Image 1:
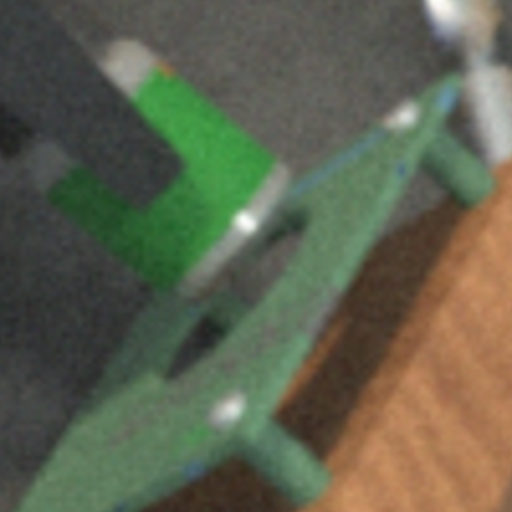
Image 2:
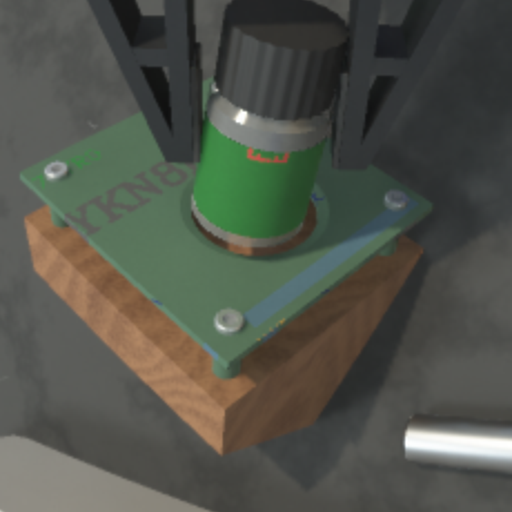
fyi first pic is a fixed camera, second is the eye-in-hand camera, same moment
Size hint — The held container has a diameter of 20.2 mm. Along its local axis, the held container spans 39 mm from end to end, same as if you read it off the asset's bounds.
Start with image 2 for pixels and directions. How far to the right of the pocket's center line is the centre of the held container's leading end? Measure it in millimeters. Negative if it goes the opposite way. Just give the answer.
-1.4
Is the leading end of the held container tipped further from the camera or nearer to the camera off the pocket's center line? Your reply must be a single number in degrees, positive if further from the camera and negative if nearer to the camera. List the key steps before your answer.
Leading end at (246, 216)
30 mm back along its center line: (276, 72)
If it were straight, that would be at (257, 75)
The difference has a component of 5.7 px further from the camera
At about 3.46 px/mm, that's 5.7 / 3.46 = 1.6 mm
Its tail end leans asin(1.6 / 30) = 3° that way, so its leading end points nearer to the camera
Answer: -3
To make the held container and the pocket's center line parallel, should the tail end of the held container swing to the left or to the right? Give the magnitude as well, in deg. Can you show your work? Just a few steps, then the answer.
Leading end at (246, 216)
30 mm back along its center line: (276, 72)
If it were straight, that would be at (257, 75)
The difference has a component of 19.1 px to the right
At about 6.43 px/mm, that's 19.1 / 6.43 = 3.0 mm
Its tail end leans asin(3.0 / 30) = 6° that way, so its leading end points to the left
Answer: Left, 6 deg
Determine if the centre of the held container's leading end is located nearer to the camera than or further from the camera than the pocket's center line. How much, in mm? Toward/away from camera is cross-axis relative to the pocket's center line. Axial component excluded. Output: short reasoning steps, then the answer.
Image 2: leading end at (246, 216), pocket at (255, 205)
Image 1: leading end at (245, 249), pocket at (225, 299)
Let g be the gap along the axis, d the offset away from image 2's camera, and s the offset to the right in image 2
s ≈ -1.4 mm
In image 2 it looks -2.0 mm out along the axis: 0.74 g + 0.68 d = -2.0
In image 1 it looks -5.8 mm across the axis (down is positive): 0.99 d - 0.1 s = -5.8
Solving: g = 2.8 mm, d = -6.0 mm
Answer: Nearer, 6.0 mm
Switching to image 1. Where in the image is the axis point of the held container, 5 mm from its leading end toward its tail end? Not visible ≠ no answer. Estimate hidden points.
(212, 222)
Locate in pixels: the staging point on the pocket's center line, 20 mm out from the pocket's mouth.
(100, 185)
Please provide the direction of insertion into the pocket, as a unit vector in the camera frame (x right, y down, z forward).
[0.74, 0.65, 0.17]
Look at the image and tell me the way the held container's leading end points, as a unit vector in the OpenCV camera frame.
[0.77, 0.63, 0.06]
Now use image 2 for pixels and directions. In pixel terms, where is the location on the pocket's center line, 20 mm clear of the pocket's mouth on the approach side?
(262, 119)
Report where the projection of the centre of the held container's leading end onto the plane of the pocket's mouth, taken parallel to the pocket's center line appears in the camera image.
(245, 227)
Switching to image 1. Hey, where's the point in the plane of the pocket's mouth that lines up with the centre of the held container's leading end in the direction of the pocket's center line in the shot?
(262, 265)
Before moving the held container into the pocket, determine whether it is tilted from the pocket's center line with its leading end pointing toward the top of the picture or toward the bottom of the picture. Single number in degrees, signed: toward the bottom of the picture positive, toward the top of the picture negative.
-3
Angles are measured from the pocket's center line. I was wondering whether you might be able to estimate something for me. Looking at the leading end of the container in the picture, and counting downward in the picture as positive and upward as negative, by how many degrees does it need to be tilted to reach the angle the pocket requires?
+3°
